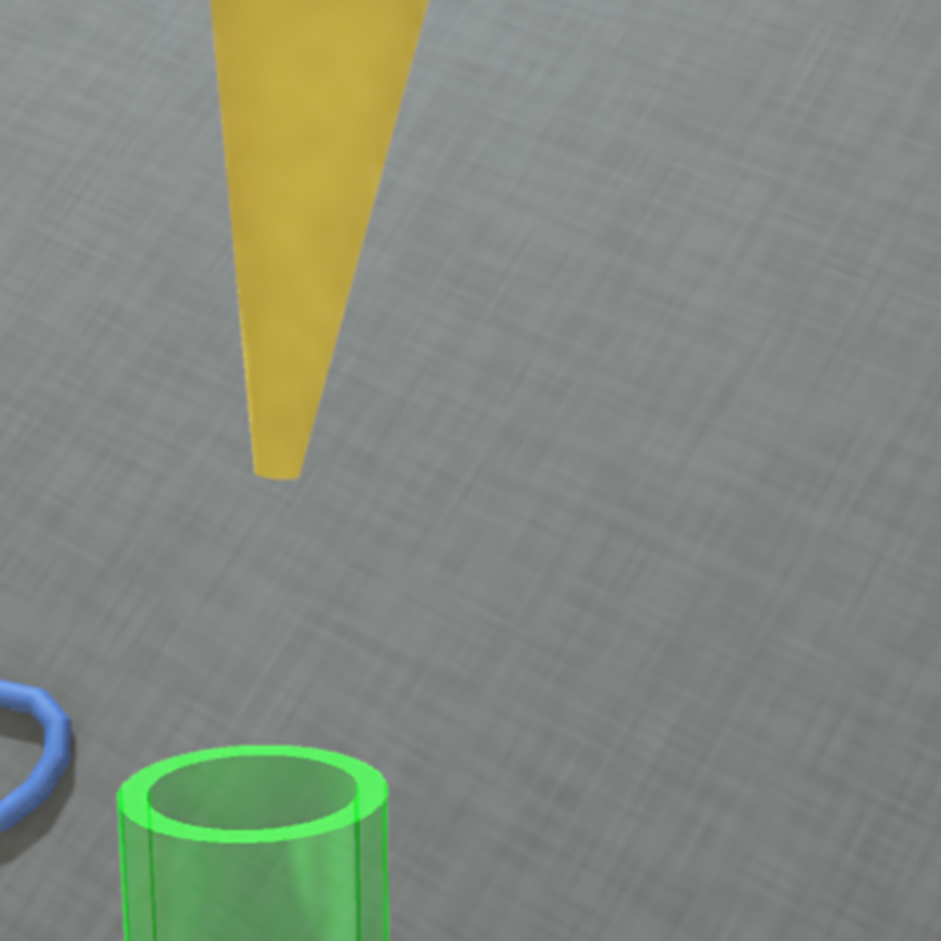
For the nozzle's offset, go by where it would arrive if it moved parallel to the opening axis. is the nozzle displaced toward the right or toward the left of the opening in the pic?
toward the right

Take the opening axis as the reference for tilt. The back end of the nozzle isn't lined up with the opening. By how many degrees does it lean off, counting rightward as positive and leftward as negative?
+6°

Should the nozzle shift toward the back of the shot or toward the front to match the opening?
Toward the back

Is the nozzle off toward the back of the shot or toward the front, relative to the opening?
Toward the front

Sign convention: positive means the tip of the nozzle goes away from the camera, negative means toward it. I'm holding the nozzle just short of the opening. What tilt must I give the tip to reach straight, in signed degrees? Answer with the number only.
-3
